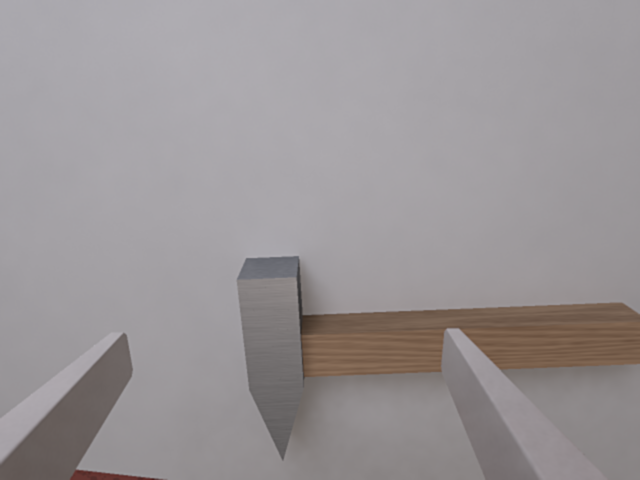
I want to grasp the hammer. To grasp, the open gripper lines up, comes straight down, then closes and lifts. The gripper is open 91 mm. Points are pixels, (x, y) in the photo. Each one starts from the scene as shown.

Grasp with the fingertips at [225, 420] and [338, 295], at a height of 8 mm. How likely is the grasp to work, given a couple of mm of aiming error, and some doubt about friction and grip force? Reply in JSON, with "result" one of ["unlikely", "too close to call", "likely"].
{"result": "too close to call"}

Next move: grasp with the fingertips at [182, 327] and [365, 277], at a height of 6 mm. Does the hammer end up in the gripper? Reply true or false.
true

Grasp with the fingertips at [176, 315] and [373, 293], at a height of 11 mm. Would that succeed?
Yes.

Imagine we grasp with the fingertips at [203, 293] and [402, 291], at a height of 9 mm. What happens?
It's held firmly, and lifts cleanly.

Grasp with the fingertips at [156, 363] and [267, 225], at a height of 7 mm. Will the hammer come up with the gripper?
No

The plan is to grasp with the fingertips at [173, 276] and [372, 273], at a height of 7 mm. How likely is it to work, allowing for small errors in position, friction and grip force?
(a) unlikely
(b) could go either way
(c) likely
c

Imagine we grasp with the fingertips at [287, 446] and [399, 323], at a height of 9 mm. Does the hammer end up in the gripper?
No

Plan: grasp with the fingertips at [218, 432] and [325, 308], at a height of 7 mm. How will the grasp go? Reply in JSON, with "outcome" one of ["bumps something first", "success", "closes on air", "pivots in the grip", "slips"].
{"outcome": "slips"}

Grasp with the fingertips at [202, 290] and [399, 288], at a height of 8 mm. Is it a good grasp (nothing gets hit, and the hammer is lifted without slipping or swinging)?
Yes

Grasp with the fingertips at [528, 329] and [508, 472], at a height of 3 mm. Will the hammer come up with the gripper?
No

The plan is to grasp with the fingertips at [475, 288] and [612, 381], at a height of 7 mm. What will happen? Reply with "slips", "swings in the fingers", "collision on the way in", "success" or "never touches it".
swings in the fingers

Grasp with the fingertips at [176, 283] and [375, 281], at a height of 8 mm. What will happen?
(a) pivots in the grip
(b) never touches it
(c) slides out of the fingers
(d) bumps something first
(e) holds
e
